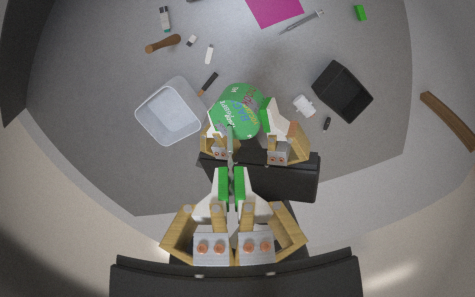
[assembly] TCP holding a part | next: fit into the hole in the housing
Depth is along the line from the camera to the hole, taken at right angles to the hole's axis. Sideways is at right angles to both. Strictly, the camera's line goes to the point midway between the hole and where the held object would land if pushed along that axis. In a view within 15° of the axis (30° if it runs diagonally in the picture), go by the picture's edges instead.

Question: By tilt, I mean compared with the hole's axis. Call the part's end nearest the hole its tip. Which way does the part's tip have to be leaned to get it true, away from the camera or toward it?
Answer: Toward
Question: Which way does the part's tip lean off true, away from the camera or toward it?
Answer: Away
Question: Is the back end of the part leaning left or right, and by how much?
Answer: Right, 19°
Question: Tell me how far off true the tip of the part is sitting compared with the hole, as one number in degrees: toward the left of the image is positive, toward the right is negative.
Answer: 19°
